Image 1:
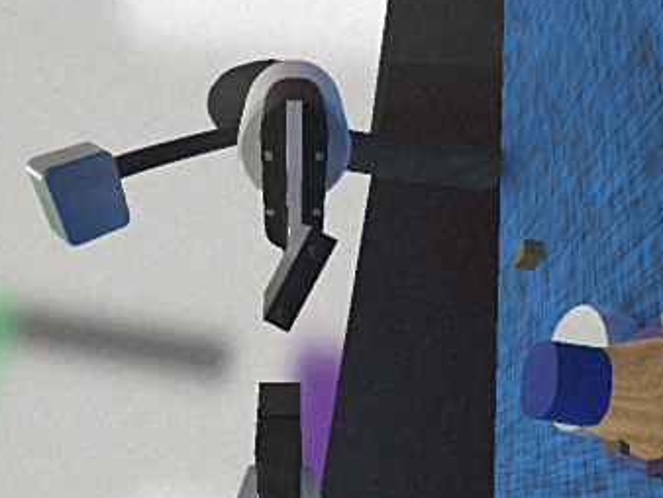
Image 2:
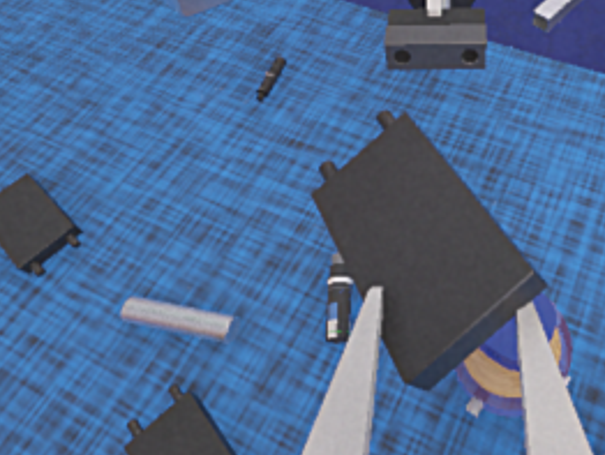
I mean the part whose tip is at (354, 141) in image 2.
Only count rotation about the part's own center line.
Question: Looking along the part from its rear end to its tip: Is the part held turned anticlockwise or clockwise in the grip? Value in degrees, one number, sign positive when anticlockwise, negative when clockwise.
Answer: 29
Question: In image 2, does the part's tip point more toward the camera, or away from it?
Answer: Away
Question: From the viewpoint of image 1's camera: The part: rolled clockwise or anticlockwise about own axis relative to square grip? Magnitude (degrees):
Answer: Clockwise, 29 degrees
